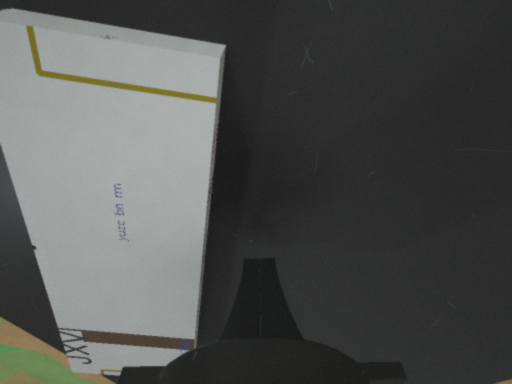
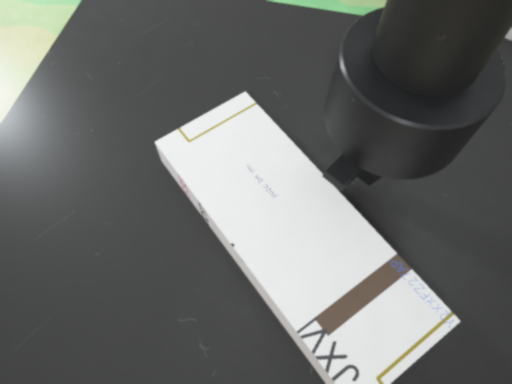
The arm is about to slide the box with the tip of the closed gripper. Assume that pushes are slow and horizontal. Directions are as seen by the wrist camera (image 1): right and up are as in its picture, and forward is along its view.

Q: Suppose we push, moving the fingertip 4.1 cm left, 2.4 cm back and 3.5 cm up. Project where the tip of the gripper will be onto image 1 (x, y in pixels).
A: (156, 192)

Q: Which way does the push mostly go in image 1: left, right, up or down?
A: left

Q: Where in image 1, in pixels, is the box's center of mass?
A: (128, 251)

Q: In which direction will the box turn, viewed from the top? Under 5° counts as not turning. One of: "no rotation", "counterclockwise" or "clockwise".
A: counterclockwise
